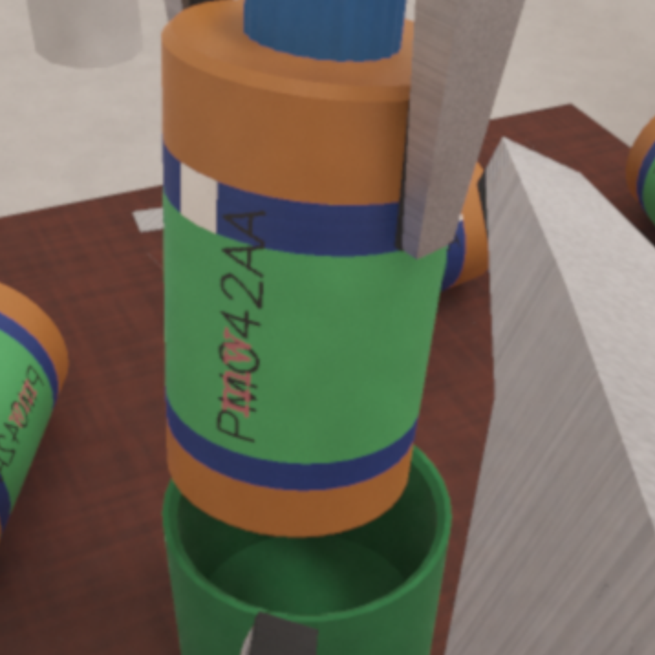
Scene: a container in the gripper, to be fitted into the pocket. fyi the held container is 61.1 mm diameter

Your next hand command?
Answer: Swing the container's top 3.8° left and 7.7° toward the camera, pivoting on its leading end. Shift the container 5.1 mm right. Then push it straight in.
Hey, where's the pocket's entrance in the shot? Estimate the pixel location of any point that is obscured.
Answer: (308, 505)
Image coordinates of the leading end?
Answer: (289, 463)
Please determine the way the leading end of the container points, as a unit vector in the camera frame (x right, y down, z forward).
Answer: [-0.12, 0.78, 0.62]
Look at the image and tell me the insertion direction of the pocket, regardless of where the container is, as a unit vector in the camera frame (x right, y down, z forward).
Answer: [-0.06, 0.69, 0.72]
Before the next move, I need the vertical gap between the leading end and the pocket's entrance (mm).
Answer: 14.5
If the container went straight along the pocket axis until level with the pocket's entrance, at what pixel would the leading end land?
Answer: (289, 502)
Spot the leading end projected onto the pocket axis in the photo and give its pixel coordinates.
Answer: (309, 466)
